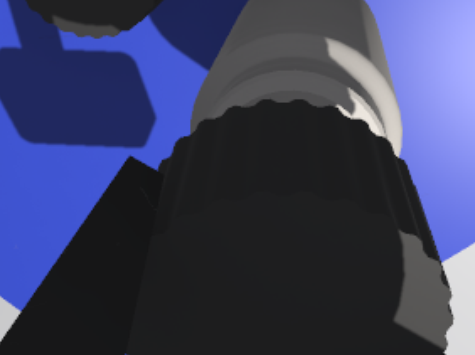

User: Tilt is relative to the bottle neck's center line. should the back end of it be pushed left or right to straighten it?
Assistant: left

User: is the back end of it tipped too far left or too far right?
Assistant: right

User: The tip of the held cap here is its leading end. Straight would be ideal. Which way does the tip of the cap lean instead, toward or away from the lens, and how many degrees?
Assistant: Toward the lens, 3°

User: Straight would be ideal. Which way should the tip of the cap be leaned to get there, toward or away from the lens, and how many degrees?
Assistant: Away from the lens, 3°

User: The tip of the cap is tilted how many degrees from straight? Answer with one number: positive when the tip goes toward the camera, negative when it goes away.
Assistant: +3°

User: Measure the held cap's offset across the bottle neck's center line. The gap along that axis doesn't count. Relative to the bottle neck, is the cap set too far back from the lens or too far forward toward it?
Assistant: Too far forward toward the lens, 3.7 mm.

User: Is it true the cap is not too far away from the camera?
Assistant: Yes

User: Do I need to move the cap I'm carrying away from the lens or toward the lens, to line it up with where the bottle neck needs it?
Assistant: I need to move it away from the lens.
